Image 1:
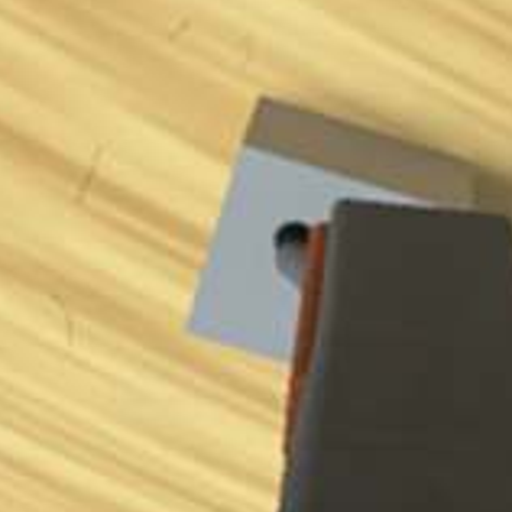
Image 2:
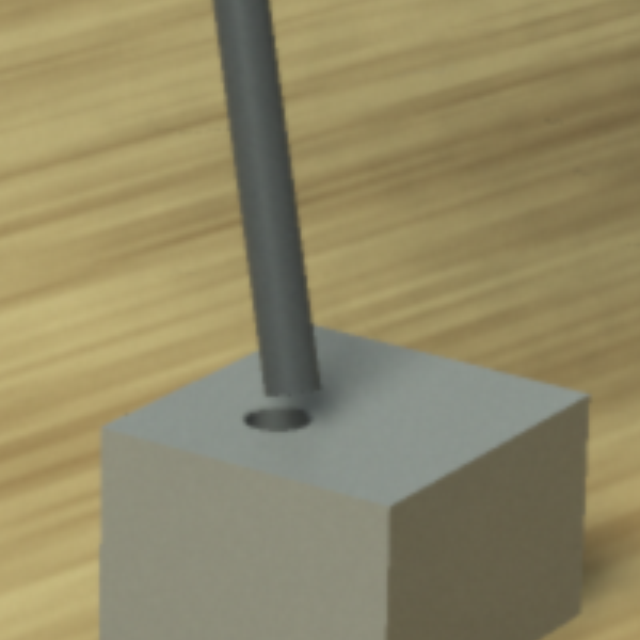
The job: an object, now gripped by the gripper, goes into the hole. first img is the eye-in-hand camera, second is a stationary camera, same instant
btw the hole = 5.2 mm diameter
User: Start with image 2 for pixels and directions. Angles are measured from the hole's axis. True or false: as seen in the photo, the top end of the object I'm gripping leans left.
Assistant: True
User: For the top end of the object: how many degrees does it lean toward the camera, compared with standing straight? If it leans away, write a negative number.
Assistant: -21°
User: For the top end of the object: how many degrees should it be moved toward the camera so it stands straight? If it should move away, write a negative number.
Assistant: +21°
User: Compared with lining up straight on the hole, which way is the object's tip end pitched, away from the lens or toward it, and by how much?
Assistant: Toward the lens, 21°
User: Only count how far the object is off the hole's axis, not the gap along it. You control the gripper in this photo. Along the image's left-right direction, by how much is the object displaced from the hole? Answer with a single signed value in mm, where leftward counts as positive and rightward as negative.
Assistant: -1.2 mm
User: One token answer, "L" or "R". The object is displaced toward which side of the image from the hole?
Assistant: R
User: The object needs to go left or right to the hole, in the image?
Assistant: Left
